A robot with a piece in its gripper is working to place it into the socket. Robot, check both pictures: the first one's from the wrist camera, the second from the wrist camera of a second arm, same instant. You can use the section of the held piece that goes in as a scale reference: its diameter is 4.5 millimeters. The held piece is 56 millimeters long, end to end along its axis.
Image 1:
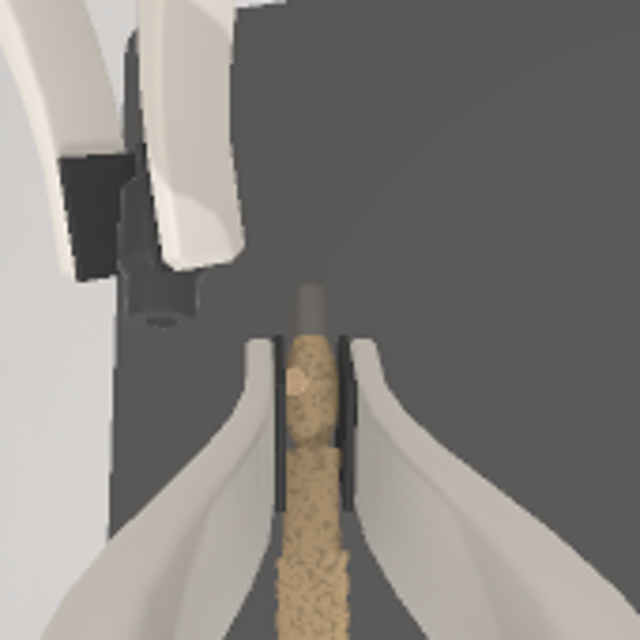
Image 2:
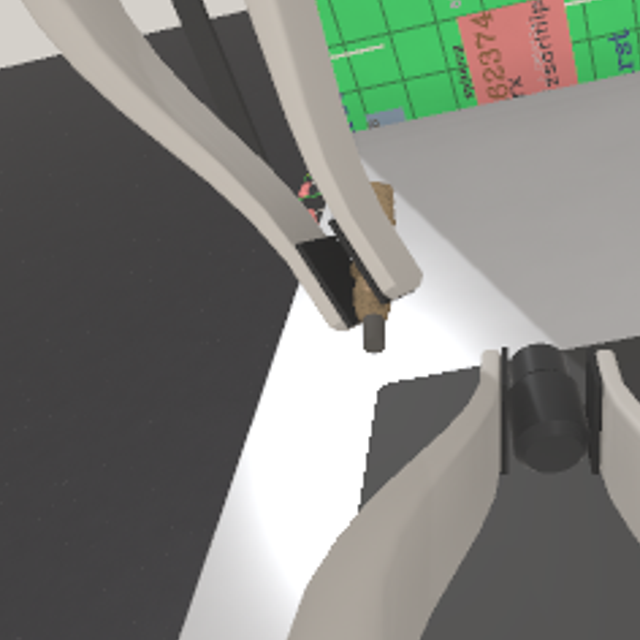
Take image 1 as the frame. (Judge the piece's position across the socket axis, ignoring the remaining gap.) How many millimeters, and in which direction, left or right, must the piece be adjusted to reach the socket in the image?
22.2 mm, left
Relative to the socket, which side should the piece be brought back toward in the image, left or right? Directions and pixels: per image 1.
Left
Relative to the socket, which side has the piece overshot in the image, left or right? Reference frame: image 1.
Right
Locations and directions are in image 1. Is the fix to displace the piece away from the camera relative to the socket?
Yes
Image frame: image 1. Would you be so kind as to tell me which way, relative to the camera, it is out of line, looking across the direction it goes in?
Toward the camera
